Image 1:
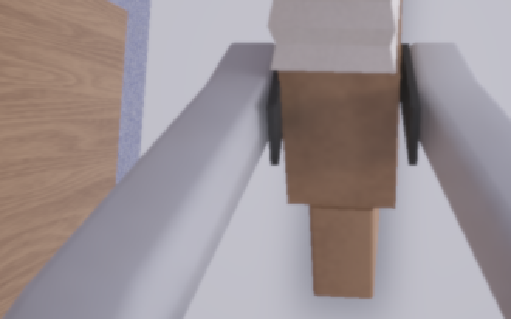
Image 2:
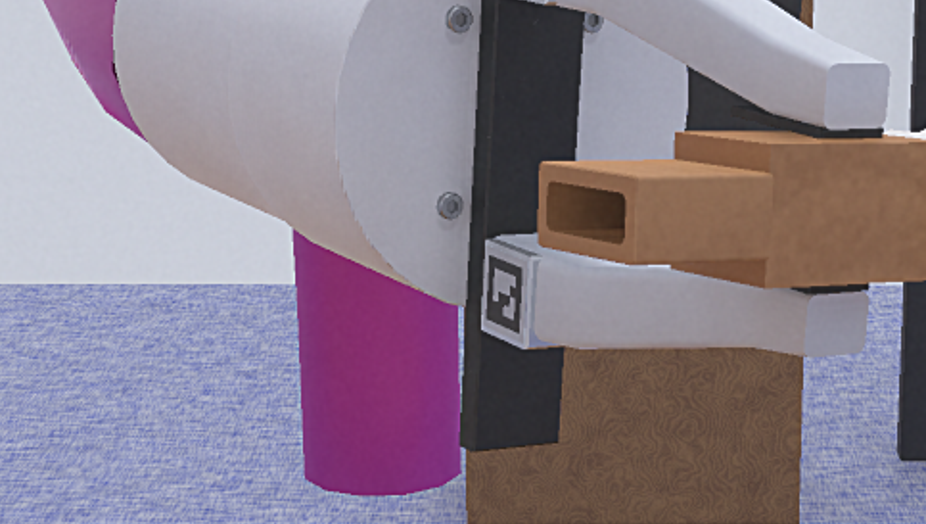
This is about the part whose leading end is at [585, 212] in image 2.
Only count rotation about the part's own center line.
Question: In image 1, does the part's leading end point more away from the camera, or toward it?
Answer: away
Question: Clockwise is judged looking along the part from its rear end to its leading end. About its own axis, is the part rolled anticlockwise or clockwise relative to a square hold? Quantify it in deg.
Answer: 5° clockwise
